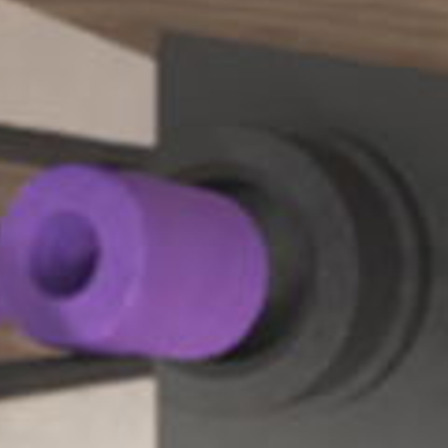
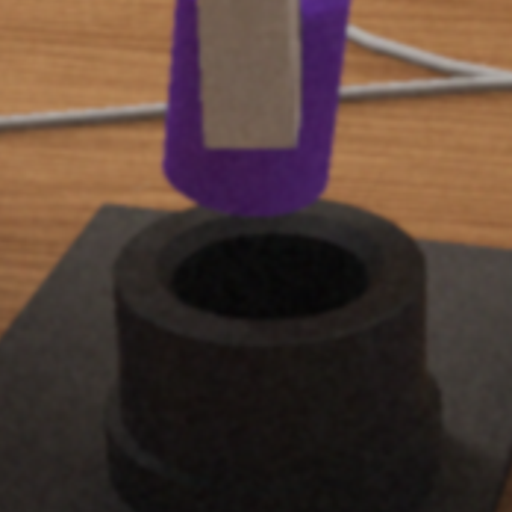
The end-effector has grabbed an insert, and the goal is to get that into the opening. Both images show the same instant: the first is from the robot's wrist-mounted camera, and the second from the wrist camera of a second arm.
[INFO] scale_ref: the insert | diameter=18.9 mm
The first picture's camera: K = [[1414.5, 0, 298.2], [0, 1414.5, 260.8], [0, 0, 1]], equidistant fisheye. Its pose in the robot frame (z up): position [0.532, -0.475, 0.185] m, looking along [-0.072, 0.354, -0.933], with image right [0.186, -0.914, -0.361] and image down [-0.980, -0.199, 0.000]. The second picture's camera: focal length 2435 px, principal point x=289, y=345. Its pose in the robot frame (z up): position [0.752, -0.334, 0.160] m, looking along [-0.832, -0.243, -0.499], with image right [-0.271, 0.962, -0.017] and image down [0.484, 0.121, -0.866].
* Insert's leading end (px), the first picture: x=193, y=274
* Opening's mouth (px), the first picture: x=215, y=270
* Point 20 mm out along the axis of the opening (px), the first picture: x=138, y=271
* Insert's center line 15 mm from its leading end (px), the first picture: x=116, y=263
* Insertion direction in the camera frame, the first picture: [0.36, 0.00, 0.93]
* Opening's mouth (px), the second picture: x=269, y=263
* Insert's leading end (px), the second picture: x=245, y=170
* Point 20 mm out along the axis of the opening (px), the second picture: x=266, y=103
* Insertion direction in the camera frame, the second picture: [0.02, 0.87, 0.50]
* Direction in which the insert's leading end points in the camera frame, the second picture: [-0.10, 0.81, 0.58]
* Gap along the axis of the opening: 11.5 mm
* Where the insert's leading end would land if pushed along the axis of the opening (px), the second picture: x=248, y=261
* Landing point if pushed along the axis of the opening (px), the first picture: x=234, y=273
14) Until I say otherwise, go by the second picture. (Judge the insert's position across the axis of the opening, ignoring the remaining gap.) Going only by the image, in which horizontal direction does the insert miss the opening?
Leftward
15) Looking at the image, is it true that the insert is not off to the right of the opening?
Yes
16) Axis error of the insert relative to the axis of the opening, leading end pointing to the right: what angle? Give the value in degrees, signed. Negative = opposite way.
-6.5
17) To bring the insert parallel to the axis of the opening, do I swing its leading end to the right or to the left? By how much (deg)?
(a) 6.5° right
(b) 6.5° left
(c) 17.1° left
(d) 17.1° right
a
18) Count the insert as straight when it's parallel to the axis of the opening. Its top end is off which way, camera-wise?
Toward the camera.
